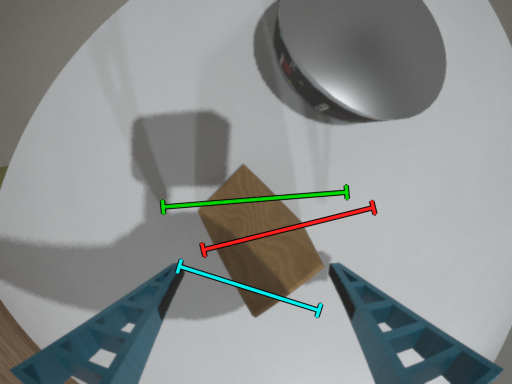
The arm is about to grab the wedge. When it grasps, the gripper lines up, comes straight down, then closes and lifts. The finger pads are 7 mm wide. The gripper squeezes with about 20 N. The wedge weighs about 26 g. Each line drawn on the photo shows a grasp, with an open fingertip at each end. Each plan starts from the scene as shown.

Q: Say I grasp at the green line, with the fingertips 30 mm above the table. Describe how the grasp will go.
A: The fingers miss it, and close on air.

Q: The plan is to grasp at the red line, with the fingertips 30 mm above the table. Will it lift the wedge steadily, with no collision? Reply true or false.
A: false
